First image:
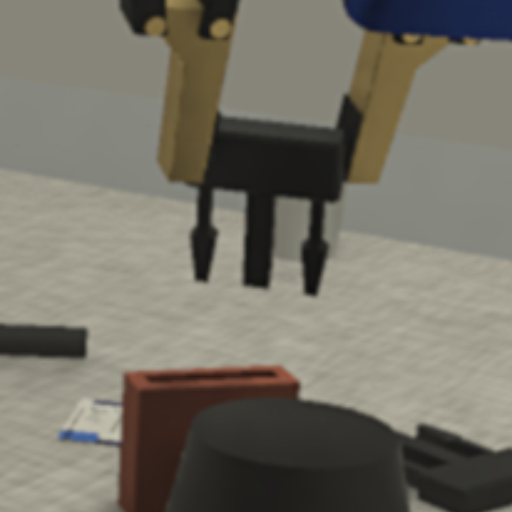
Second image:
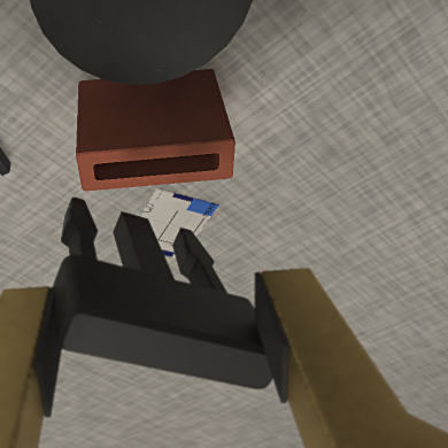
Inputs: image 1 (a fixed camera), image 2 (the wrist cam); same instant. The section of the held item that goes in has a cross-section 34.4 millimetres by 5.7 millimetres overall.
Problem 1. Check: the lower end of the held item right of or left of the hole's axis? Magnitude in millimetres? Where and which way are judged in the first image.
right, 10 mm
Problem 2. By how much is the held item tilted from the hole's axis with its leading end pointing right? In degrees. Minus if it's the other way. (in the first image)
1
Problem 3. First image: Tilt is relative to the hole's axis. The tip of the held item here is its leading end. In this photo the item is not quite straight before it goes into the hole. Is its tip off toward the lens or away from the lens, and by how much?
Away from the lens, 22°
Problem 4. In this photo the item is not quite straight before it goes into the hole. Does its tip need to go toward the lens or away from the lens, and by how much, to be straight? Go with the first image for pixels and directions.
Toward the lens, 22°
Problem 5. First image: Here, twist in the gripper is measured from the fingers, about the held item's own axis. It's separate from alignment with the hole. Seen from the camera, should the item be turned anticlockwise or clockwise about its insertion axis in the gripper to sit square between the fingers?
Anticlockwise
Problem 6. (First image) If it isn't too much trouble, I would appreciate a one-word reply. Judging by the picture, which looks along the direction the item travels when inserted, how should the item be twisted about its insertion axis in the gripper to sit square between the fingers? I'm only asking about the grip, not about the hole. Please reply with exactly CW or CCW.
CCW
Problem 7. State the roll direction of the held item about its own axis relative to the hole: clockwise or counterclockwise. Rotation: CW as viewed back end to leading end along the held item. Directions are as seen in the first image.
clockwise
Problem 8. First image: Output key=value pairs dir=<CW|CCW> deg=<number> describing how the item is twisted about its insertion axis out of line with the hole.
dir=CW deg=28
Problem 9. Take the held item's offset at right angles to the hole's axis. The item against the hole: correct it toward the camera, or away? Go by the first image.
away
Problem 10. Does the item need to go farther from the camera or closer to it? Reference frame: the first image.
Farther from the camera, by 3 mm.
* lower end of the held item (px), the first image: [257, 282]
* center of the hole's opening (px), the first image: [211, 376]
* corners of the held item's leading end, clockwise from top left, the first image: [198, 268], [320, 283], [317, 297], [194, 281]
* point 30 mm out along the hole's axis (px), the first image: [218, 262]
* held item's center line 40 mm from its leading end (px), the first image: [264, 147]
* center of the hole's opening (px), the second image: [156, 167]
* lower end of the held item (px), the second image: [130, 224]
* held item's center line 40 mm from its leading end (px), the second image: [169, 332]
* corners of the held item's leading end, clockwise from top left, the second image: [71, 196], [193, 230], [184, 250], [63, 217]
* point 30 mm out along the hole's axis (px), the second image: [167, 251]
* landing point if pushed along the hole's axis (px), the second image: [125, 151]
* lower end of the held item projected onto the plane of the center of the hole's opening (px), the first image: [250, 382]
